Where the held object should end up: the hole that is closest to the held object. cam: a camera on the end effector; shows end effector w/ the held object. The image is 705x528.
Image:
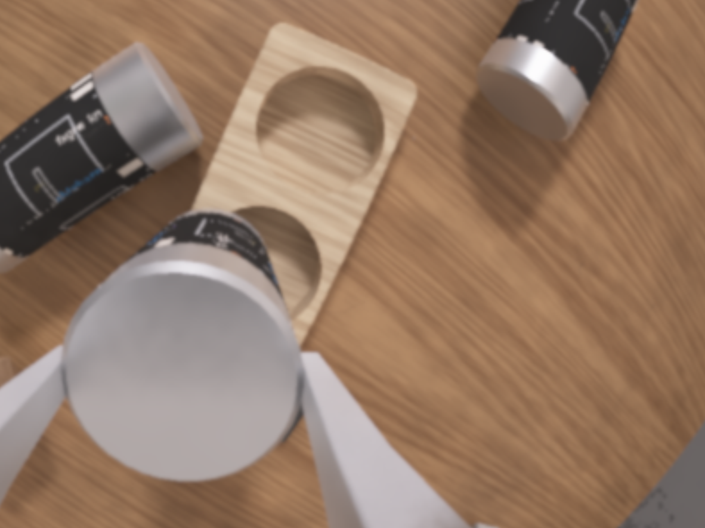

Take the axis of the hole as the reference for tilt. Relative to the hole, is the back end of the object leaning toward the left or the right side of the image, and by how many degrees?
Toward the right side, 3.9 degrees

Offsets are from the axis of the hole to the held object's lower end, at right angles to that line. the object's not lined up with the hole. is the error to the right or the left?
to the left

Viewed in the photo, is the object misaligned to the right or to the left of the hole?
Left

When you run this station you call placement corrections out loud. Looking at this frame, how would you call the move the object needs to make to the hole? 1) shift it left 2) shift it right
2
